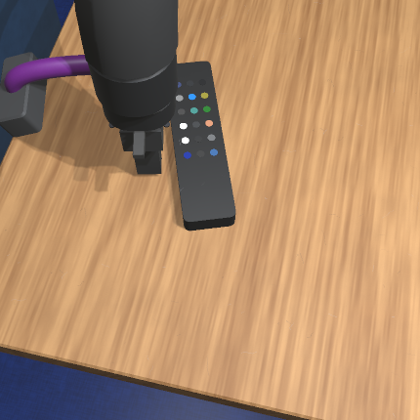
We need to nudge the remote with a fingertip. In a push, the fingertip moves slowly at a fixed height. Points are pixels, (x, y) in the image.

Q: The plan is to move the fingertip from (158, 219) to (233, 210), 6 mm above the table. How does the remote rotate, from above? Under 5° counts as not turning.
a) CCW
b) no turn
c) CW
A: a
